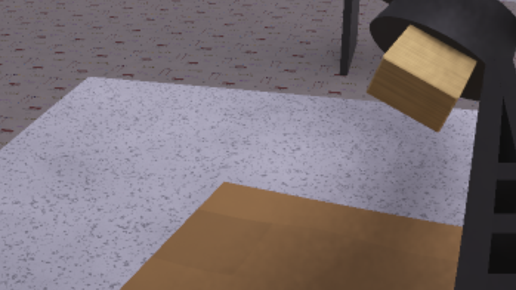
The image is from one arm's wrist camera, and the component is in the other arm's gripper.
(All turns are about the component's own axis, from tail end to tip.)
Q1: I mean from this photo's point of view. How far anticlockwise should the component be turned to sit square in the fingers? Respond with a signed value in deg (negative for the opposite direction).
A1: 21.4

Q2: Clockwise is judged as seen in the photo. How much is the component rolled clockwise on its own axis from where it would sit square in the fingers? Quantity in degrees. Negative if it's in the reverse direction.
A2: 21.4

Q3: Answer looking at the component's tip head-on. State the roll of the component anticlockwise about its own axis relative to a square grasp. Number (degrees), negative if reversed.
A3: -21.4
